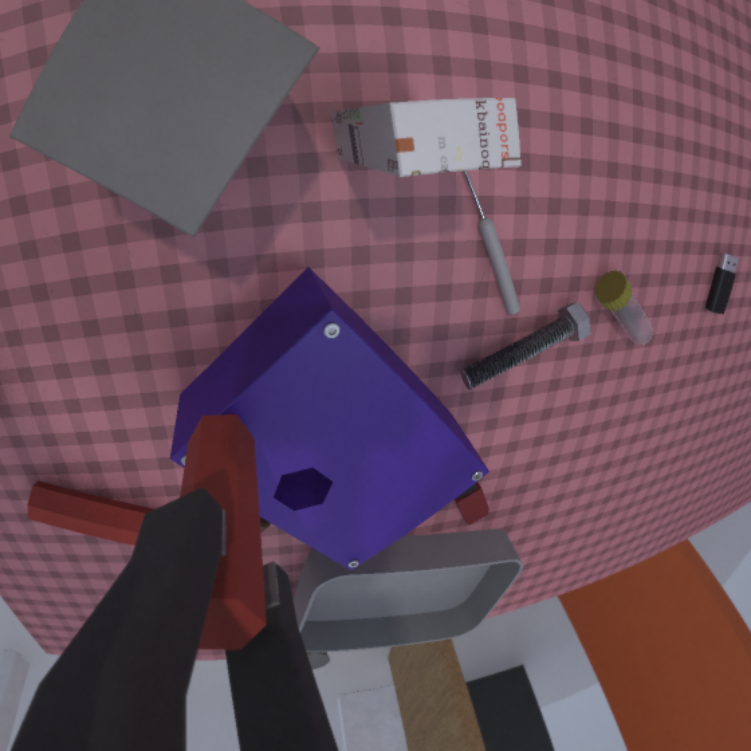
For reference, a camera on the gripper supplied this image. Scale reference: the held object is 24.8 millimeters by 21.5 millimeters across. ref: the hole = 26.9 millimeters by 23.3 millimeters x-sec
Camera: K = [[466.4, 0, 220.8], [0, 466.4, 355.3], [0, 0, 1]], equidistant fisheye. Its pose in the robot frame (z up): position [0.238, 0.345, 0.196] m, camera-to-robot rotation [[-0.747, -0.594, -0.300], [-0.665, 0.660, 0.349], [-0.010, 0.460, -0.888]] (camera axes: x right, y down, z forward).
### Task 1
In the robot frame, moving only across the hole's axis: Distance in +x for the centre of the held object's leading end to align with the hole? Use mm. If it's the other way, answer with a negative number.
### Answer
-48.4
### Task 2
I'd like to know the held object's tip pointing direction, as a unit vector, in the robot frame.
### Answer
[-0.08, 0.06, -0.99]
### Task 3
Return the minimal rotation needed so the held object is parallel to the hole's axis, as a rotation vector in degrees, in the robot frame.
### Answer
[-4, -4, 0]
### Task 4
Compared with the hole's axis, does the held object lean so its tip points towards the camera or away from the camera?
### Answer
Away
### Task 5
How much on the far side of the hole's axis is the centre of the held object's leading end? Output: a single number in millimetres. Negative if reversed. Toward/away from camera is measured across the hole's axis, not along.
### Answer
-37.4
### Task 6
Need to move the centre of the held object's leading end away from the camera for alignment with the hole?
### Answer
Yes
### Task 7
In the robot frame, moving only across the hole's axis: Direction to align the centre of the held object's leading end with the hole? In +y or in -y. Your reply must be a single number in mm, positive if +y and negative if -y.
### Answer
1.2
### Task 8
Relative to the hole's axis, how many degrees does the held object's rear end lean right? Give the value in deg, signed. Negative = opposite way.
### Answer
-0.1
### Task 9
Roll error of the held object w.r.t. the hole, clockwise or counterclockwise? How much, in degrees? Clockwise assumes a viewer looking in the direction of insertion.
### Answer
14.6° clockwise
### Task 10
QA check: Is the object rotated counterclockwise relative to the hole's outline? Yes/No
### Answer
No
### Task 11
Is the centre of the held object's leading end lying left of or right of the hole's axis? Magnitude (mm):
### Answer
30.7 mm left
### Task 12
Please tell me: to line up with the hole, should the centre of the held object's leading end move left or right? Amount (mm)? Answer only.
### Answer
30.7 mm right
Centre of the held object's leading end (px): (221, 439)
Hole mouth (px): (303, 490)
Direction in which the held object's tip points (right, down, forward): [0.02, -0.37, 0.93]
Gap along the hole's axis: 6.6 mm
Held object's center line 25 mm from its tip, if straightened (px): (220, 485)
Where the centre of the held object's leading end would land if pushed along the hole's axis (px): (221, 429)
